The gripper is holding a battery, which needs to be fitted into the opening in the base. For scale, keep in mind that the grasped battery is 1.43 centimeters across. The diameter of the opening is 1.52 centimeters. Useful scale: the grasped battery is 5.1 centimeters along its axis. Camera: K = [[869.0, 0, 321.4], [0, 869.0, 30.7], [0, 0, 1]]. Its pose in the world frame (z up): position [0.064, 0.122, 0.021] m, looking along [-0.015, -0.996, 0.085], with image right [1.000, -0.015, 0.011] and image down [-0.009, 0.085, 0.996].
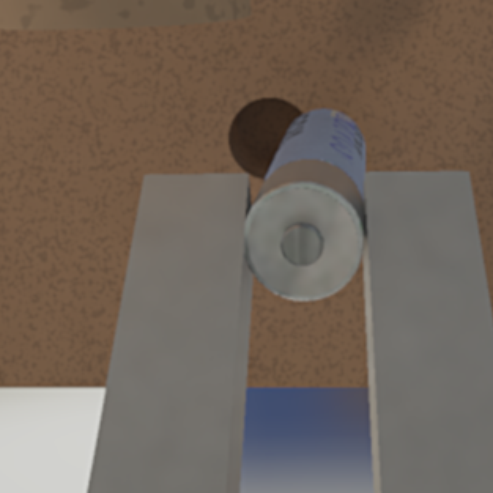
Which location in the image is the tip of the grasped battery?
(324, 149)
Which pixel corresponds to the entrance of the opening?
(270, 138)
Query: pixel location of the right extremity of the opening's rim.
(312, 139)
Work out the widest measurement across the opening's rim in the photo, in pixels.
84 px
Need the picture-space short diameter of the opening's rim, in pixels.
82 px
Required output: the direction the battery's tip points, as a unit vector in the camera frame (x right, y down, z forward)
[0.05, -0.08, 1.00]
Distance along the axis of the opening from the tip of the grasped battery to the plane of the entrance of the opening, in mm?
Can't tell exactly from nearly end-on: roughly 0 to 16 mm. A side view would help.
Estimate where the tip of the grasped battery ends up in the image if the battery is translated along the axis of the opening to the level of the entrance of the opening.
(324, 142)
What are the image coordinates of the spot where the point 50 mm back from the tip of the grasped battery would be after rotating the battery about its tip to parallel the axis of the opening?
(319, 243)
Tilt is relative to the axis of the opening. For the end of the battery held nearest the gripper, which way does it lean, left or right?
left
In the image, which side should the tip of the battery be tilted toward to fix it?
Left
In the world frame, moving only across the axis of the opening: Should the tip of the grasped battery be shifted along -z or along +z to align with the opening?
-z
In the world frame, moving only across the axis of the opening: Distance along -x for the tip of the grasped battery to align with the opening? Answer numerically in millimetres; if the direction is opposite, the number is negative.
10
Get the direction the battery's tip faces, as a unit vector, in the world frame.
[0.04, -1.00, 0.00]
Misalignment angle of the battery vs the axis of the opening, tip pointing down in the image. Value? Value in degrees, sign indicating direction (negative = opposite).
0
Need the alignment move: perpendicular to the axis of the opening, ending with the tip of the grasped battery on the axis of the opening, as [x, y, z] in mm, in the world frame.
[-9.8, 0.0, -0.7]
